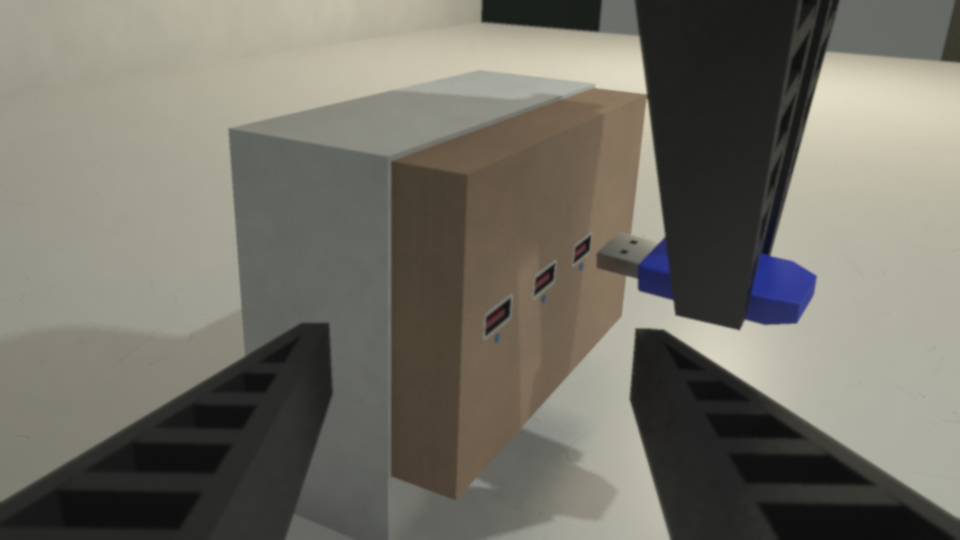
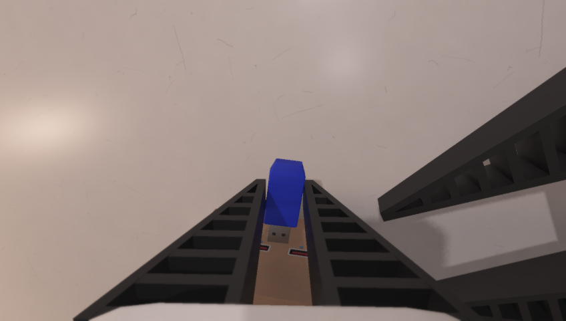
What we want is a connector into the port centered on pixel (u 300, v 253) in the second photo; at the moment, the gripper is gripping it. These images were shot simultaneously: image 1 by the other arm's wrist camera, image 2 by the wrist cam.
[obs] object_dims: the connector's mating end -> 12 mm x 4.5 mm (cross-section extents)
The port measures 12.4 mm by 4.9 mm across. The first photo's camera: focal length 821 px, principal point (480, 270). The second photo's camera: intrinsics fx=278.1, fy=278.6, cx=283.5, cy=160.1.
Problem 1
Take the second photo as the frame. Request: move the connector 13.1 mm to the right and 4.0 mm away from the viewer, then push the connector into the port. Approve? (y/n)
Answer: No. Tilt the connector's tail end 7° to the left, pivoting on its leading end. Twist it 11° clockwise, as seen from its tail end. Then make that move, and guide it straight in.

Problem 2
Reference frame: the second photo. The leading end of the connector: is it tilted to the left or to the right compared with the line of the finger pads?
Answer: Left

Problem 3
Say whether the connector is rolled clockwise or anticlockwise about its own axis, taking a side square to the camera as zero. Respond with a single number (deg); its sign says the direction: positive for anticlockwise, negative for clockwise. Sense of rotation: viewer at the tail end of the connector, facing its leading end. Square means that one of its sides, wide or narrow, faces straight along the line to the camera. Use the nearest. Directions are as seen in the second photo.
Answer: +3
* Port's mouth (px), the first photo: (544, 279)
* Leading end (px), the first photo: (607, 249)
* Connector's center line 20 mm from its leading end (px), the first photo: (684, 269)
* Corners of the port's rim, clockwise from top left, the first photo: (534, 278), (555, 262), (553, 280), (533, 297)
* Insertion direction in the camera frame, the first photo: [-0.88, -0.21, 0.42]
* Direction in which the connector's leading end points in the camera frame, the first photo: [-0.82, -0.24, 0.52]
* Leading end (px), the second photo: (277, 240)
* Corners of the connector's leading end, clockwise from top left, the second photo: (267, 236), (288, 239), (288, 244), (266, 241)
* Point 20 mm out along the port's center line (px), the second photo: (301, 223)
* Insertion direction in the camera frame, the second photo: [-0.01, 0.94, 0.33]
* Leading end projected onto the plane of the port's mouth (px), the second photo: (277, 256)
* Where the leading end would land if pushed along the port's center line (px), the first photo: (565, 241)

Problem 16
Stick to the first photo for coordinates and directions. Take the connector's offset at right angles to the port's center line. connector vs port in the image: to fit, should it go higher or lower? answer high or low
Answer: low

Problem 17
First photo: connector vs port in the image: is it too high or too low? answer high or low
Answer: high
